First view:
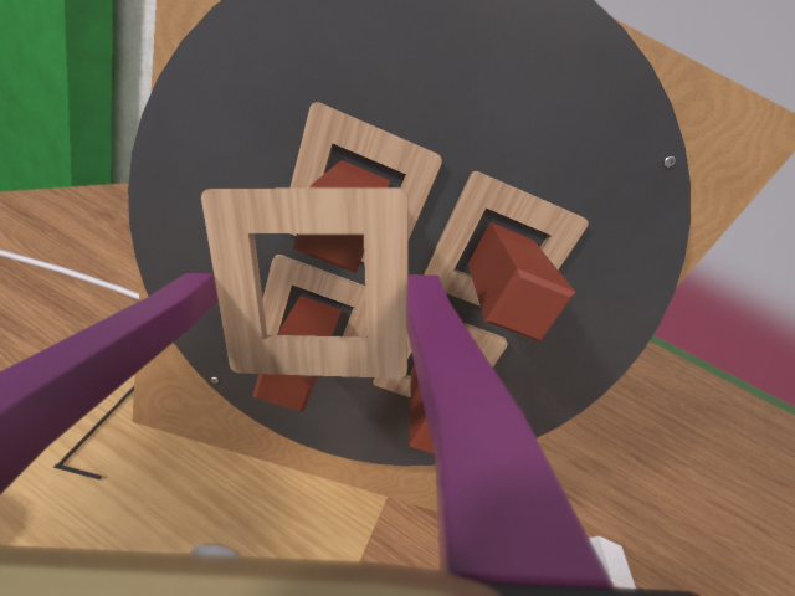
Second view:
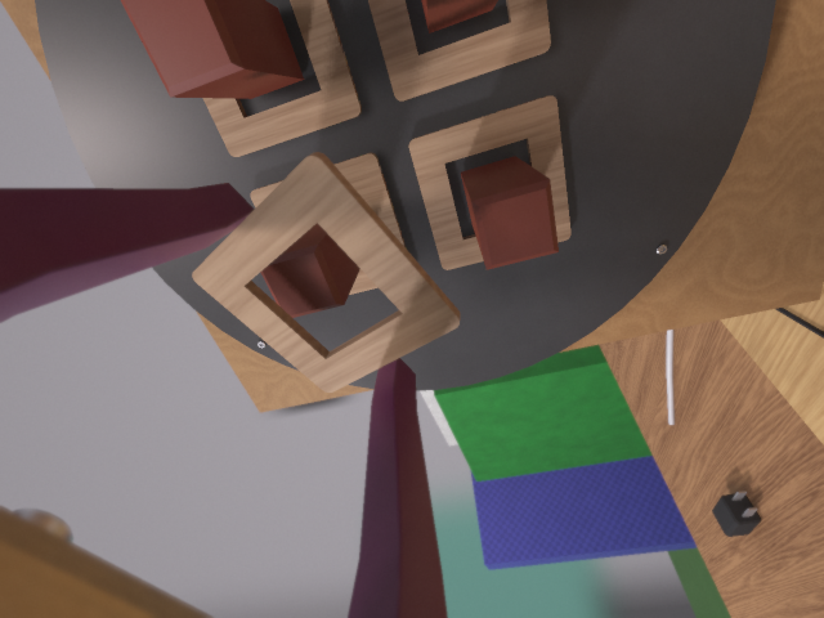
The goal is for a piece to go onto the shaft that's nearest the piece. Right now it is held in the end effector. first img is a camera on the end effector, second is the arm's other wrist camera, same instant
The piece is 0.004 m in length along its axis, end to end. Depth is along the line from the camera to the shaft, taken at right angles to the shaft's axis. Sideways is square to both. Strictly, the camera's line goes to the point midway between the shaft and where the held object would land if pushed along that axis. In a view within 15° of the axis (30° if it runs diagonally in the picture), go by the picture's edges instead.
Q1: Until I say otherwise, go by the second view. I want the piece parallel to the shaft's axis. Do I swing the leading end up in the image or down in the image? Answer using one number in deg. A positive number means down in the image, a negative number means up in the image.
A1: 7
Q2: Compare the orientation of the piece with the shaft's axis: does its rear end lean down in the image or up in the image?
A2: down
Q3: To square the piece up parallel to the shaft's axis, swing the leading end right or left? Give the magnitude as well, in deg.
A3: left, 7°
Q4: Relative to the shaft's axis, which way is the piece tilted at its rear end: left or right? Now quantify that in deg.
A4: left, 7°
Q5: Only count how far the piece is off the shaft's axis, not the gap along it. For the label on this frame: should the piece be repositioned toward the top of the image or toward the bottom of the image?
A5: Bottom
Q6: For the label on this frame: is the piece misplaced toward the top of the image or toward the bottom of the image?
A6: Top
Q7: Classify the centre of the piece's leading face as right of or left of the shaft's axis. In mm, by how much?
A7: right, 13.9 mm
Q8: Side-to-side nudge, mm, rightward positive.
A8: -13.9 mm
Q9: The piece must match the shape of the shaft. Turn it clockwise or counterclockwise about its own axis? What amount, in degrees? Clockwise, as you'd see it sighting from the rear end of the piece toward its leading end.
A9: clockwise, 22°
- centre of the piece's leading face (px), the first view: (313, 286)
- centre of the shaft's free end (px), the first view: (333, 233)
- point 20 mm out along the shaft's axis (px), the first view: (319, 255)
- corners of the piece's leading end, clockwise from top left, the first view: (207, 188), (408, 187), (407, 372), (236, 367)
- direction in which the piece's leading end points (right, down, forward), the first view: [0.07, -0.32, 0.94]
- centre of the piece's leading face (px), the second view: (326, 292)
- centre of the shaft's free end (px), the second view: (299, 286)
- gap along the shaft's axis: 13.8 mm
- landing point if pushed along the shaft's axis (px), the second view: (336, 275)
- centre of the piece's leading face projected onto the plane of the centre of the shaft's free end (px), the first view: (323, 269)
